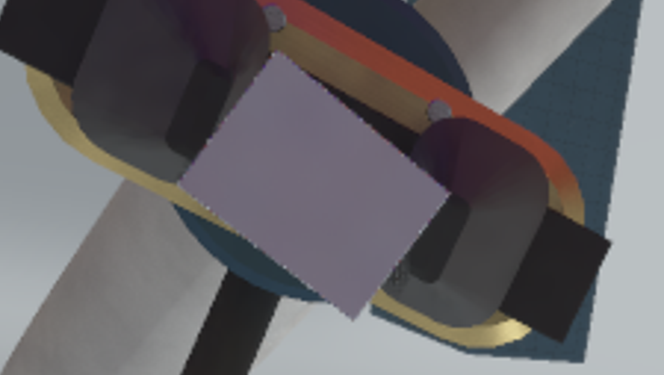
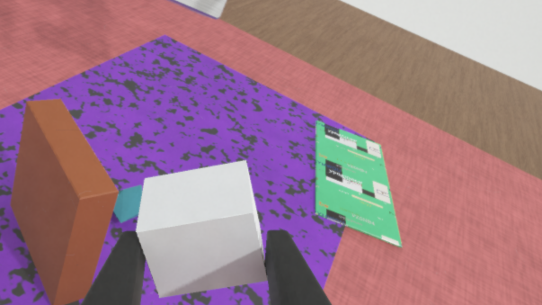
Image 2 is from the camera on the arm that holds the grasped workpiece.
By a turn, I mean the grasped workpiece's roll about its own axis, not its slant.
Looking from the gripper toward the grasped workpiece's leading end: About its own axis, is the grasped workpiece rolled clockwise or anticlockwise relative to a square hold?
Anticlockwise

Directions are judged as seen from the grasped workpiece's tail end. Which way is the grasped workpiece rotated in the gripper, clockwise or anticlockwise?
Anticlockwise
